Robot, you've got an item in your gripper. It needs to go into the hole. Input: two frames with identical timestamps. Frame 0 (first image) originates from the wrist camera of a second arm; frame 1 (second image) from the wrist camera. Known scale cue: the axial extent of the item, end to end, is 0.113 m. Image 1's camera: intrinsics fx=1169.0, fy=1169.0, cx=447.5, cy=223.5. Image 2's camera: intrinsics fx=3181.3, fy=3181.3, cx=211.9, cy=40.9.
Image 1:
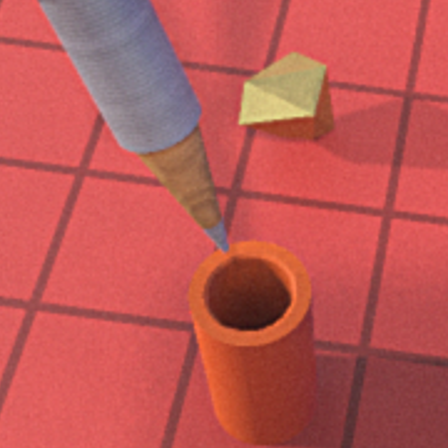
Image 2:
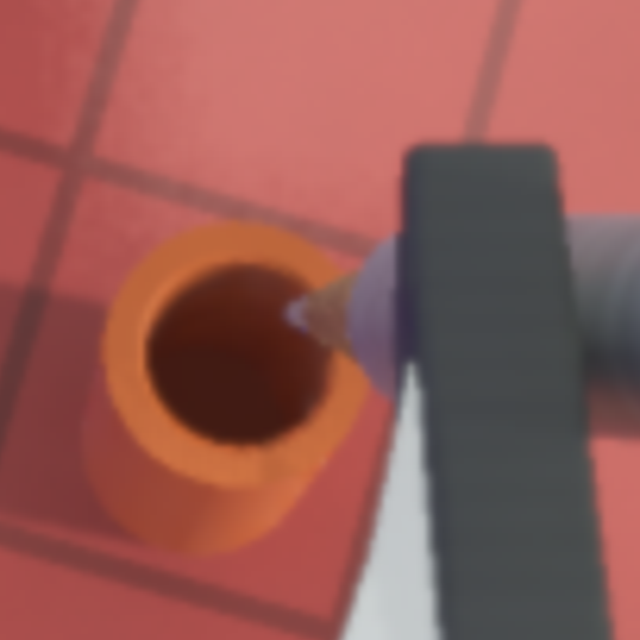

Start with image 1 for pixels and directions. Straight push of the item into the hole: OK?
Not yet. Swing the item's back end 13° right and 13° toward the camera, pivoting on its leading end. Shift the item 2 mm right. Then guide it straight in.
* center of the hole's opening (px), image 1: (250, 292)
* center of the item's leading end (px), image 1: (225, 249)
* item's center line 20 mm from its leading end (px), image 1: (167, 137)
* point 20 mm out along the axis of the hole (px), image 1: (237, 211)
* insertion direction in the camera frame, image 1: [-0.07, 0.55, 0.84]
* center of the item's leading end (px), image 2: (294, 312)
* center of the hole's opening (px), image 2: (238, 352)
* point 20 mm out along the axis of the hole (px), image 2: (269, 286)
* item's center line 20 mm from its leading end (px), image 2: (422, 317)
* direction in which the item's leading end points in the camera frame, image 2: [-0.31, 0.07, 0.95]
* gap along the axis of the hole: 12 mm
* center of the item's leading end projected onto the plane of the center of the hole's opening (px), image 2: (274, 349)
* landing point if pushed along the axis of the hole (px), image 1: (233, 294)
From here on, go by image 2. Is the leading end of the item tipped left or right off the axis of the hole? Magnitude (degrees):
14° left
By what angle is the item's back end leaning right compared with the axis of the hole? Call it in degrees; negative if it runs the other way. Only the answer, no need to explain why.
14
